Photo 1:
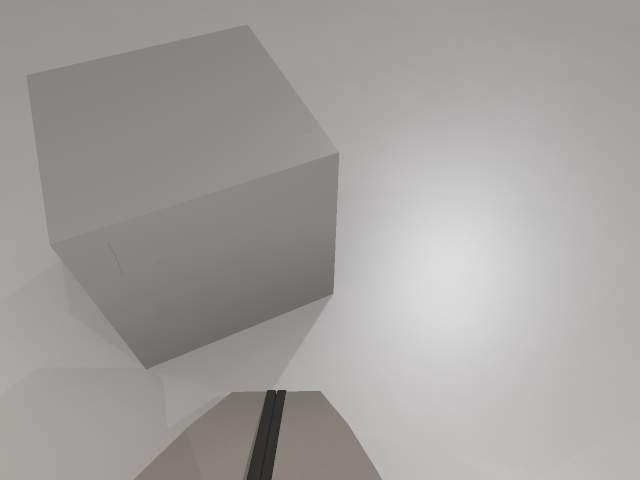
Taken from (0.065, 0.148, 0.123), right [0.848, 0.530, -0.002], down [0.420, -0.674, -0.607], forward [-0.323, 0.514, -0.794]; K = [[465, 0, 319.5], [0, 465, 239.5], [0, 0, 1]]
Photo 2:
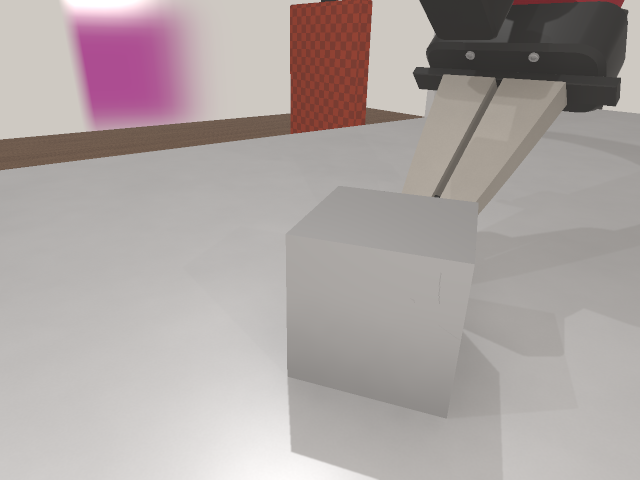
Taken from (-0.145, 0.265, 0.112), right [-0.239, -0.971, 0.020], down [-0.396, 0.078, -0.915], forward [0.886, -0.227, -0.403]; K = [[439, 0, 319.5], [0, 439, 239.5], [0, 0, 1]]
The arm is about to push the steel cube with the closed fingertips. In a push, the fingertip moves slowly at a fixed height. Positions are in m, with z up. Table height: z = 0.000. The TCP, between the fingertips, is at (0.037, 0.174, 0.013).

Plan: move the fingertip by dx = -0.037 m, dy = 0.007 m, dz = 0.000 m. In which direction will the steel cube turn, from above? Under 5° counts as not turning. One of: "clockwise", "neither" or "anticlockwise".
clockwise
